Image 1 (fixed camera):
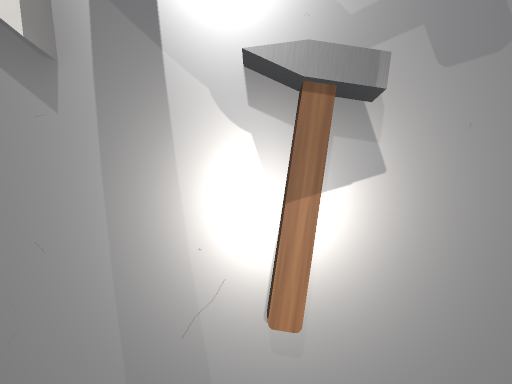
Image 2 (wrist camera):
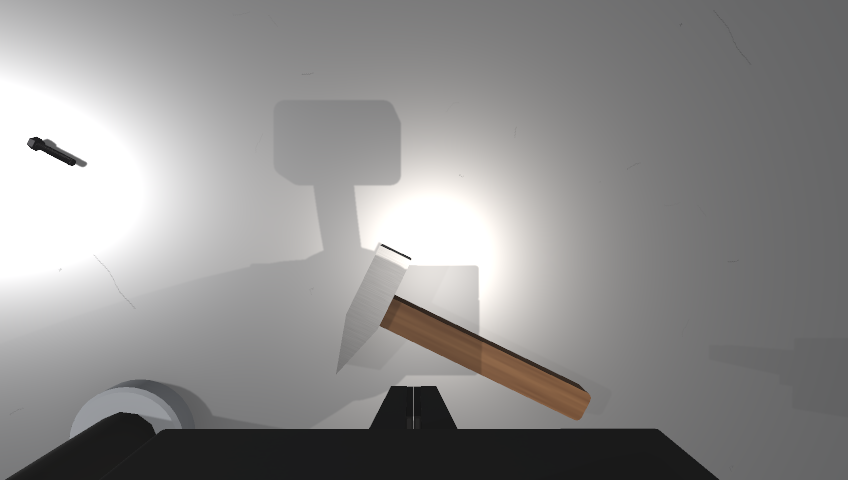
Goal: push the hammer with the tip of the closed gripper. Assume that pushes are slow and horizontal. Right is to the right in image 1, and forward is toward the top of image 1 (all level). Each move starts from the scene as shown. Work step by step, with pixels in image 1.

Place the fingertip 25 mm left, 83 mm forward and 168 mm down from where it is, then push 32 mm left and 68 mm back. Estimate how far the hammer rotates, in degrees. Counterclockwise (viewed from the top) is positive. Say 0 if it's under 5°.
Center of mass: (322, 83)
Path: (294, 0) to (250, 92)
Looking along the push, its line passes 45 mm right of the center of mass.
Pushing on the right turns it counterclockwise.
Answer: 32

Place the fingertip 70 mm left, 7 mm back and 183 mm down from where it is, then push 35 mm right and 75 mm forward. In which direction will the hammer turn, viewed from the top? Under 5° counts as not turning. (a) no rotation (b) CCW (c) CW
Center of mass: (322, 83)
Path: (234, 127) to (279, 32)
Looking along the push, its line passes 47 mm left of the center of mass.
Pushing on the left turns it clockwise.
Answer: c

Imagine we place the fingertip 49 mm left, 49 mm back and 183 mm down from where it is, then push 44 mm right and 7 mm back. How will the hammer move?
Center of mass: (322, 83)
Path: (261, 181) to (319, 189)
Looking along the push, its line passes 79 mm right of the center of mass.
Pushing on the right turns it counterclockwise.
Answer: It slides, and turns counterclockwise by about 20° (seen from above).

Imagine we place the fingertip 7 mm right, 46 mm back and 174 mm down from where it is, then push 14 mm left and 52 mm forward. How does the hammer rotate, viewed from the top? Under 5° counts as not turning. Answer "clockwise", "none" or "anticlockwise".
Center of mass: (322, 83)
Path: (338, 176) to (318, 105)
Looking along the push, its line passes 8 mm left of the center of mass.
Pushing on the left turns it clockwise.
Answer: clockwise
